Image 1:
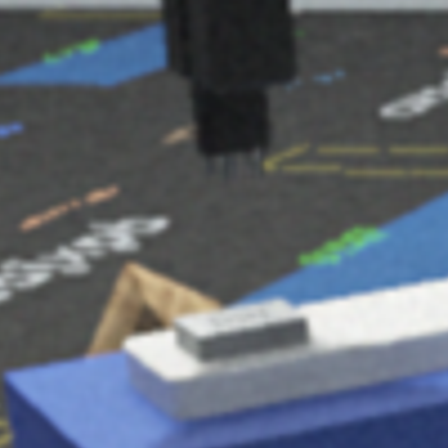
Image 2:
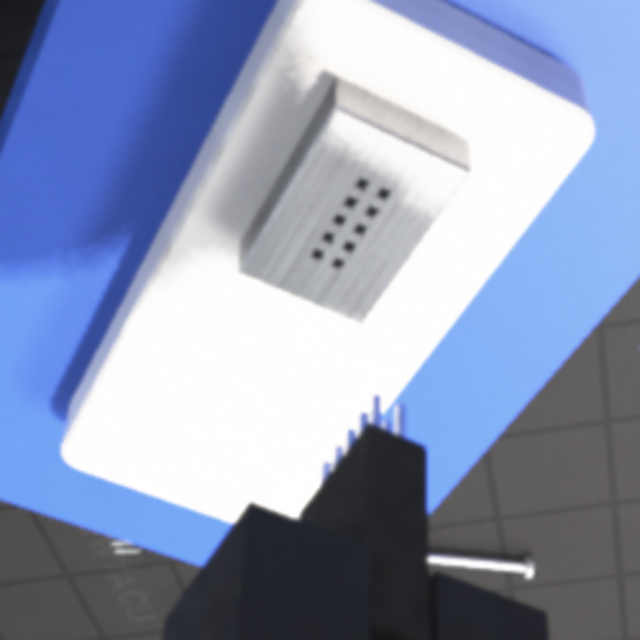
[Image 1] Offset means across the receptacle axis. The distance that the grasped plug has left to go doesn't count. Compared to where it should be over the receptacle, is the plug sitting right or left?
right
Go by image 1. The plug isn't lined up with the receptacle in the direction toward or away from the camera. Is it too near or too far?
Too far
